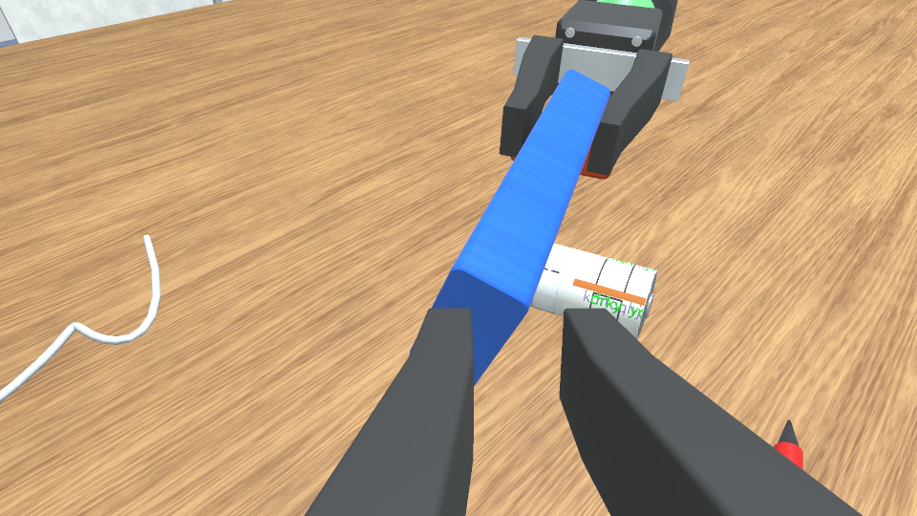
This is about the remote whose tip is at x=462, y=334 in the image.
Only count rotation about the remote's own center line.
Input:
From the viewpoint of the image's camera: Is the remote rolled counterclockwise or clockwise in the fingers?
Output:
Clockwise

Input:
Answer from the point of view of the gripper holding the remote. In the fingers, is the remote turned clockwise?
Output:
No

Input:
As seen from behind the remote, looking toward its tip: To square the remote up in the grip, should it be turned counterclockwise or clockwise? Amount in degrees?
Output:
Clockwise, 19°
